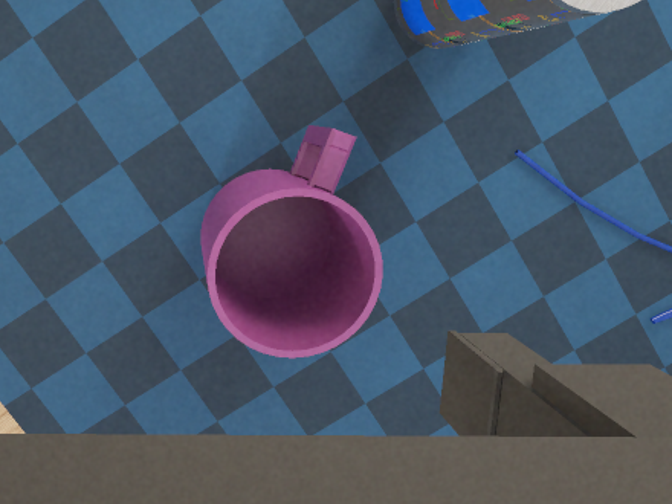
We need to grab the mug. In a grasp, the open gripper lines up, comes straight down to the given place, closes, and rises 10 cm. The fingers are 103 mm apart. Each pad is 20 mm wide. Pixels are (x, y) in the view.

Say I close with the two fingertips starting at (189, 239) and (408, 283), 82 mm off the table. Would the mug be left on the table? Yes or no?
No
